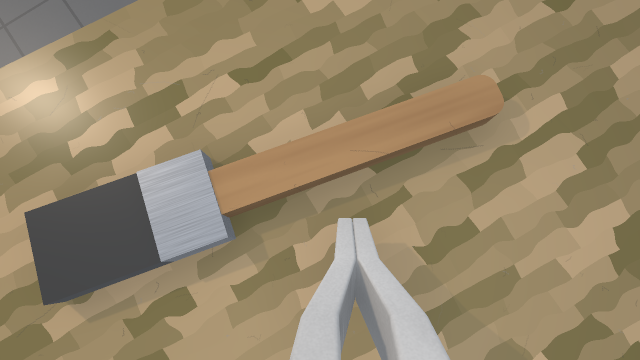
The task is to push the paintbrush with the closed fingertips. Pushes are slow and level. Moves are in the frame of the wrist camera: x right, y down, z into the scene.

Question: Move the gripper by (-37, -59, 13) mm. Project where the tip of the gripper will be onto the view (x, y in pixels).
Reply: (261, 92)

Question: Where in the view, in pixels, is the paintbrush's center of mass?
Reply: (240, 187)

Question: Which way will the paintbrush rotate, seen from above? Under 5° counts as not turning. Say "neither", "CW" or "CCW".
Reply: CCW
